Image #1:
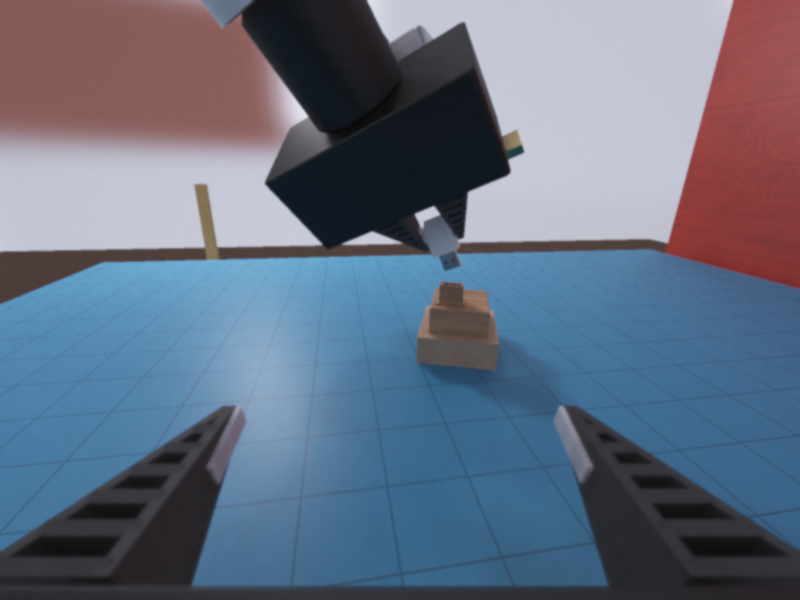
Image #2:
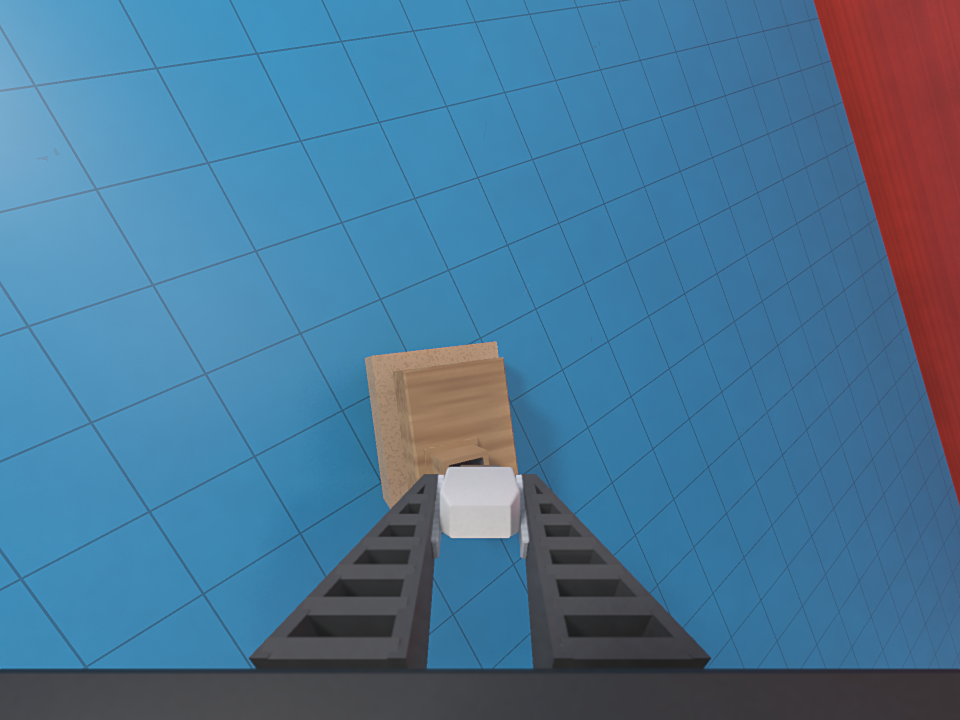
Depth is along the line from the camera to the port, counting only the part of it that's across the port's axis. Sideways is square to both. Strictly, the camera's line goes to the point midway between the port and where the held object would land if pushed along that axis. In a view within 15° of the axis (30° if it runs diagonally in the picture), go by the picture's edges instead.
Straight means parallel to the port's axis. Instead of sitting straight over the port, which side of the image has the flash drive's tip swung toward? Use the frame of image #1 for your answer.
Right
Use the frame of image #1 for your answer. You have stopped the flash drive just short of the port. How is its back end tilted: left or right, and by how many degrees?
Left, 24°
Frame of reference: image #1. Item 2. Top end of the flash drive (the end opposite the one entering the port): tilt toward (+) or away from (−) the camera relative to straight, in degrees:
-2°
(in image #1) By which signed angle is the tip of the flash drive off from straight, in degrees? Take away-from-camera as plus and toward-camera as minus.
-2°
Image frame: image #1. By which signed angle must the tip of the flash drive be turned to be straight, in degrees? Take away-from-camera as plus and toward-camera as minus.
+2°
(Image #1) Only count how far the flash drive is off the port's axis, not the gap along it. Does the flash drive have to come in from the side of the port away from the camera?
Yes
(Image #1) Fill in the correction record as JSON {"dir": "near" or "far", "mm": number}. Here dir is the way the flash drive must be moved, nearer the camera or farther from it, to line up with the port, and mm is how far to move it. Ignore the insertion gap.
{"dir": "near", "mm": 1.3}
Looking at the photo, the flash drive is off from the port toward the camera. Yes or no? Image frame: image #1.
No
